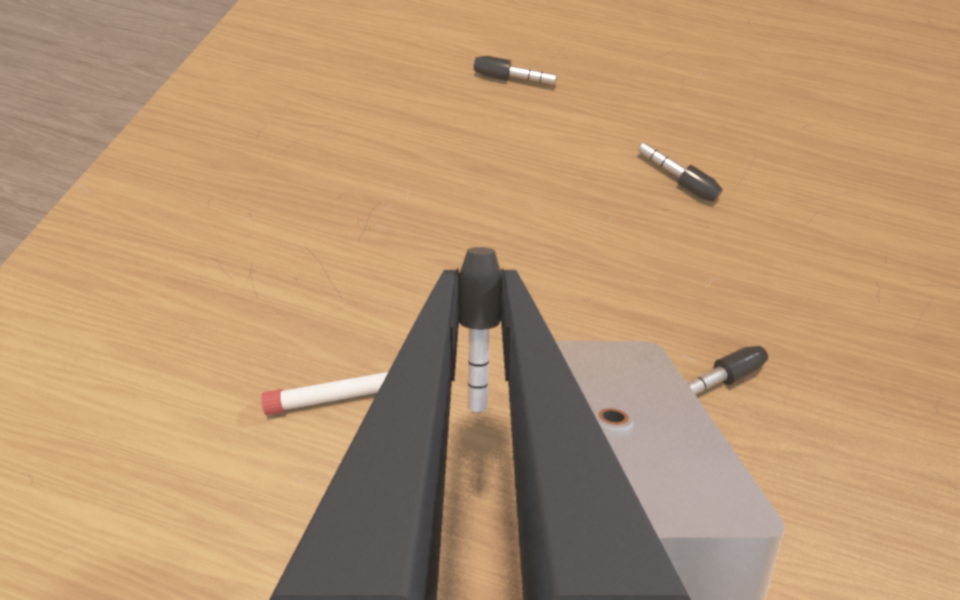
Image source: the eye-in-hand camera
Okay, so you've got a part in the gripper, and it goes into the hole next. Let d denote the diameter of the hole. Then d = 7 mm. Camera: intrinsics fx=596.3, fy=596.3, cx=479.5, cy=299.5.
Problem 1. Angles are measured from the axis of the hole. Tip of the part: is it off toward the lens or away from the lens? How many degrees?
Toward the lens, 2°

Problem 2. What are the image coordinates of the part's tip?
[477, 409]

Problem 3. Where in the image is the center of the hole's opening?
[613, 416]

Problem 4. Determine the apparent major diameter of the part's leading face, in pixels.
14 px

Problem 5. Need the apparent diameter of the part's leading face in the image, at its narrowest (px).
7 px

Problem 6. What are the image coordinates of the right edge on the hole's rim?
[624, 417]

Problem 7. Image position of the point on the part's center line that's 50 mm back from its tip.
[480, 257]

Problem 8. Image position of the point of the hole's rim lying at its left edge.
[602, 415]

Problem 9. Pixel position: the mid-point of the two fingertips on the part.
[479, 292]

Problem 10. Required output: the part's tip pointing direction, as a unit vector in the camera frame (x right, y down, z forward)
[-0.02, 0.94, 0.34]

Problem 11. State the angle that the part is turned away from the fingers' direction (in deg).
94°

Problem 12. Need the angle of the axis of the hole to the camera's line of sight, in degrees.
58°

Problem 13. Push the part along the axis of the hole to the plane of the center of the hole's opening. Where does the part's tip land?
[477, 412]
